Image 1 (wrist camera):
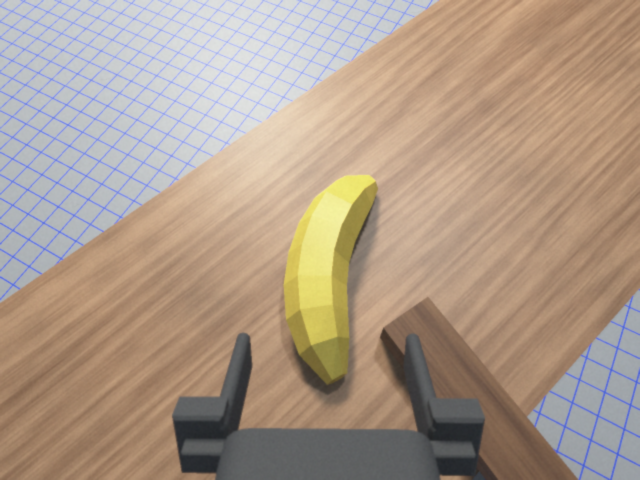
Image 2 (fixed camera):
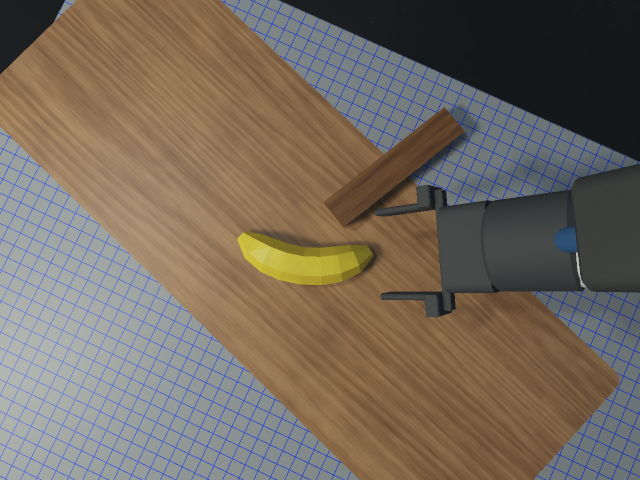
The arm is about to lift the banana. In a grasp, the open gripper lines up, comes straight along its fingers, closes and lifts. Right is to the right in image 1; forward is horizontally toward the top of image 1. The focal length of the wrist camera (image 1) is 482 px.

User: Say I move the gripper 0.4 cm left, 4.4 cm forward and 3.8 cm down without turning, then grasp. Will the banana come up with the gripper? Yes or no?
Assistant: No

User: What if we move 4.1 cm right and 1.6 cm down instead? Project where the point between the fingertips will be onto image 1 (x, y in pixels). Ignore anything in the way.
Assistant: [425, 359]

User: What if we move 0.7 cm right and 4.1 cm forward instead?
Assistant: [342, 256]

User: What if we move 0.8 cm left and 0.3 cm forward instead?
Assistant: [307, 344]

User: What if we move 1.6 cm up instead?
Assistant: [327, 340]

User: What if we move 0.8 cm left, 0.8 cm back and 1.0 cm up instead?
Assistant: [306, 365]

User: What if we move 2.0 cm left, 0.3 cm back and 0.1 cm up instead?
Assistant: [276, 358]

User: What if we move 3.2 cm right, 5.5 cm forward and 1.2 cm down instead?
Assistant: [395, 238]

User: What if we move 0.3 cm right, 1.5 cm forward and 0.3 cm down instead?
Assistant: [334, 315]
